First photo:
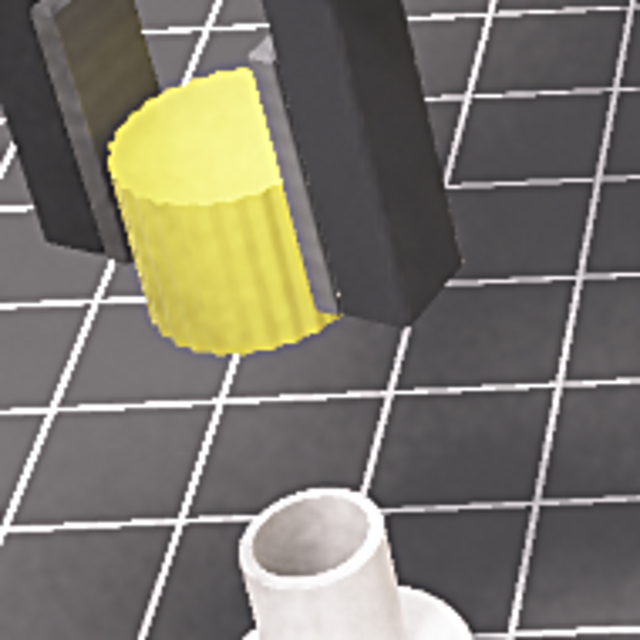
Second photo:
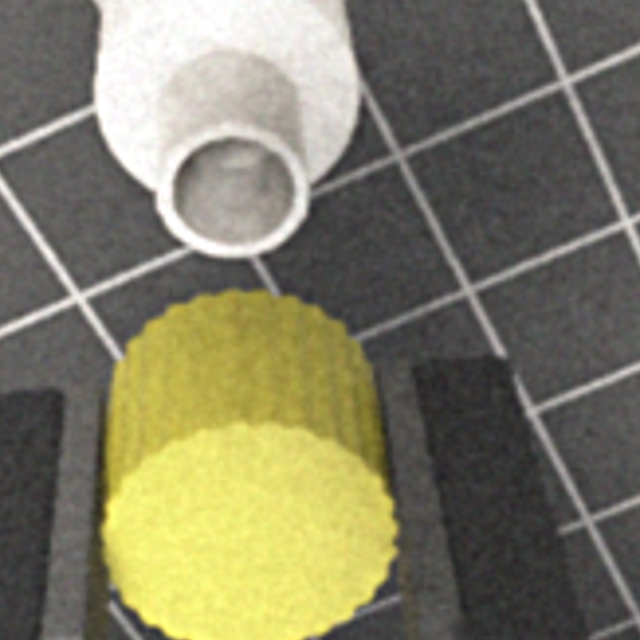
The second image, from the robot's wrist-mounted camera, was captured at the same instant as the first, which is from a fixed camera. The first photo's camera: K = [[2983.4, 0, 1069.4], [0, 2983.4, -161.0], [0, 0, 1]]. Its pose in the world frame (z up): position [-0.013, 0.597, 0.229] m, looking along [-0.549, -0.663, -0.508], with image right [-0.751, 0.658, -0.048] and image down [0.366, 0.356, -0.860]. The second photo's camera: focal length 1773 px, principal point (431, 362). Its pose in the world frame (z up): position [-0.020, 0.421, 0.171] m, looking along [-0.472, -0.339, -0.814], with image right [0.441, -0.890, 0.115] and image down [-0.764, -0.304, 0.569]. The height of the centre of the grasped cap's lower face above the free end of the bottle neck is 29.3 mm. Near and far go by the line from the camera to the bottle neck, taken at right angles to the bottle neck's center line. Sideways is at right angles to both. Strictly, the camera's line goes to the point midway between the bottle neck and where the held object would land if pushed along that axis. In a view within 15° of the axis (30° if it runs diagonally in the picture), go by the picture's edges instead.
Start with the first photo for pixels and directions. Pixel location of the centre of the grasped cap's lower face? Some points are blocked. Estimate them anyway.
(260, 281)

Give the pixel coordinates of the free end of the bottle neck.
(311, 536)

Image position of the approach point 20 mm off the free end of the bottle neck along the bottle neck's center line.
(271, 371)

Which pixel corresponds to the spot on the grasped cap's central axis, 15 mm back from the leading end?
(227, 146)

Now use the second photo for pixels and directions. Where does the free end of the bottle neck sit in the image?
(233, 192)

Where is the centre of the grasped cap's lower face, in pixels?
(243, 401)

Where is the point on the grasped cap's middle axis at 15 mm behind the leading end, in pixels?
(250, 530)

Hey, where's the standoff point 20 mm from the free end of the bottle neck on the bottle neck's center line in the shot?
(239, 318)

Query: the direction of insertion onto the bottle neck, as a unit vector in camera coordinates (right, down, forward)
[-0.12, -0.57, 0.81]

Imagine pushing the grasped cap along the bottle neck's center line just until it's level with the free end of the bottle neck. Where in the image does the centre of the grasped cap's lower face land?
(234, 205)

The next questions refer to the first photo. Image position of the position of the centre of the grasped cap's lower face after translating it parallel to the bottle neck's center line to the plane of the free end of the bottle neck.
(319, 527)

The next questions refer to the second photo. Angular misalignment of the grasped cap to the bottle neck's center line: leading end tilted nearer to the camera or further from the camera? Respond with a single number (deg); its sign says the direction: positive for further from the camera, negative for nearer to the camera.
+1

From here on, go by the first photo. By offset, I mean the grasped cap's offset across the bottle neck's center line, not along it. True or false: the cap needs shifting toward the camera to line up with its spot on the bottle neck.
True

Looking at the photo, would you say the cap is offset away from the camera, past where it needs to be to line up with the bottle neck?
Yes
